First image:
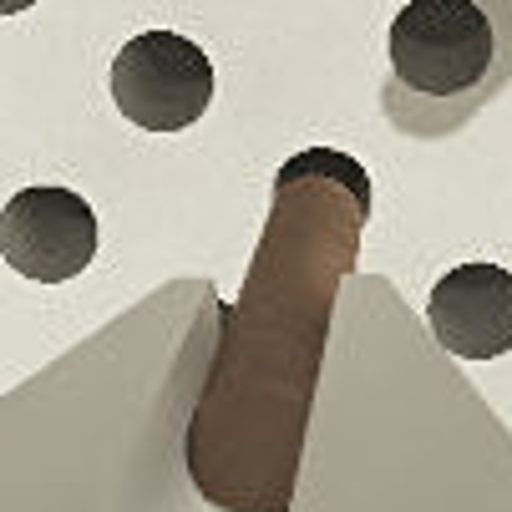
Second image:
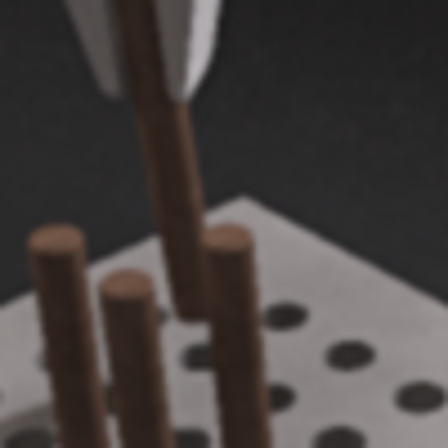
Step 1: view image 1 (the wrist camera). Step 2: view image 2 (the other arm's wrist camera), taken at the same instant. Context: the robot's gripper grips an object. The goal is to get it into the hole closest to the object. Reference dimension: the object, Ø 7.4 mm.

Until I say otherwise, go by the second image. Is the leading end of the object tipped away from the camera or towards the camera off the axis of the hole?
away

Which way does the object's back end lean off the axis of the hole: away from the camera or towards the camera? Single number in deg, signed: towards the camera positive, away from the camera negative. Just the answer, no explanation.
+6.1

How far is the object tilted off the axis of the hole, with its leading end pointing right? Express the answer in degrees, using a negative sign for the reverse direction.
+2.9

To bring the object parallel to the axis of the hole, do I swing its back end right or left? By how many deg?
right, 2.9 degrees

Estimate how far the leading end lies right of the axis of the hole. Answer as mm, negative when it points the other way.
-0.3

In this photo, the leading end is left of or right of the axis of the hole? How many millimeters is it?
left, 0.3 mm

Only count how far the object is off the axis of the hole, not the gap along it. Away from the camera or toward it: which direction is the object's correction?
Away from the camera.

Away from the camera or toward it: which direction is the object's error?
Toward the camera.
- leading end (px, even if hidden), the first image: (315, 220)
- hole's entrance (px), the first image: (321, 197)
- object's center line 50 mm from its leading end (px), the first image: (271, 395)
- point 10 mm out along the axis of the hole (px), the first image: (314, 235)
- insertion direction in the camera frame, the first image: [0.02, -0.18, 0.98]
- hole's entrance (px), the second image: (203, 356)
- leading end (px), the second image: (196, 312)
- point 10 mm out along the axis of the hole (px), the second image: (197, 303)
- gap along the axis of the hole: 8.9 mm
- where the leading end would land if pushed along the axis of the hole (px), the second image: (202, 359)
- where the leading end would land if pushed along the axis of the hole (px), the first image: (321, 187)
